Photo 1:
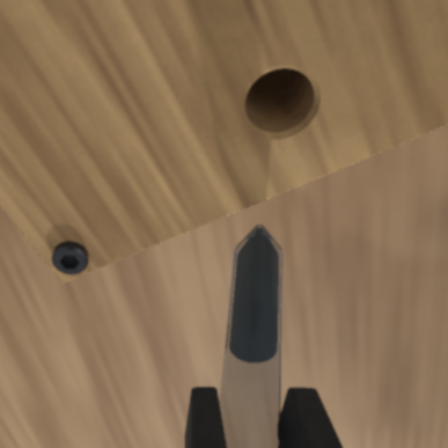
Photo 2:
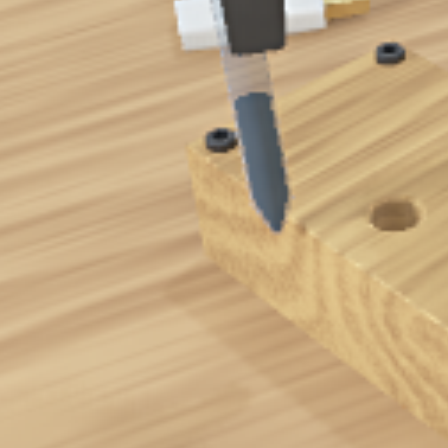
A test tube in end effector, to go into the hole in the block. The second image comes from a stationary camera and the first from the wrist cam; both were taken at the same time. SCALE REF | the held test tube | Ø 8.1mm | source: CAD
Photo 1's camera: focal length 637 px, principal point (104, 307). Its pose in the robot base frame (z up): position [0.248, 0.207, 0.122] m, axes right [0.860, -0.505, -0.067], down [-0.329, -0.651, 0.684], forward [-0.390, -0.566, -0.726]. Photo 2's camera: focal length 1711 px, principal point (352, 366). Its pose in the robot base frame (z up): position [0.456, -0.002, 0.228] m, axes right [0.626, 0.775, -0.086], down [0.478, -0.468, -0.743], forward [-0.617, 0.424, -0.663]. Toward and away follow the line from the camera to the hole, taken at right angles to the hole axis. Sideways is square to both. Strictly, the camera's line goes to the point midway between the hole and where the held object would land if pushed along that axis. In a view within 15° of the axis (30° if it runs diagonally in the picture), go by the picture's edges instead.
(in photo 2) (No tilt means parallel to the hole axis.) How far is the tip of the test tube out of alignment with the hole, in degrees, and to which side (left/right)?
2.7 degrees, right
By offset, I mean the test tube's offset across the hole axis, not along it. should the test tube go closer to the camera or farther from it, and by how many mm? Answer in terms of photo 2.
farther from the camera, 2.4 mm
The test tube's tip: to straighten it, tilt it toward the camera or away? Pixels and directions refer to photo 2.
Away, by 7.6°.
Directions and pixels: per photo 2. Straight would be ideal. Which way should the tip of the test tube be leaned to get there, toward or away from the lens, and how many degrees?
Away from the lens, 7.6°
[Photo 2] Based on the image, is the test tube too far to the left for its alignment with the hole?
Yes
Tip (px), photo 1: (259, 229)
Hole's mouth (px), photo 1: (279, 104)
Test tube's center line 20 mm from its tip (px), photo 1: (255, 308)
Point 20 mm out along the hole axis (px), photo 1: (300, 174)
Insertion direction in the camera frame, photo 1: [0.07, -0.68, 0.73]
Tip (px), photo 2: (278, 232)
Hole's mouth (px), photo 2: (395, 212)
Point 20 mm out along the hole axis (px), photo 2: (387, 126)
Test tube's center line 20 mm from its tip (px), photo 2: (260, 140)
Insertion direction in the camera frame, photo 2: [0.09, 0.74, 0.66]
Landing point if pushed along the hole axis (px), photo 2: (278, 233)
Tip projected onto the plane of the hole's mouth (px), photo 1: (259, 228)
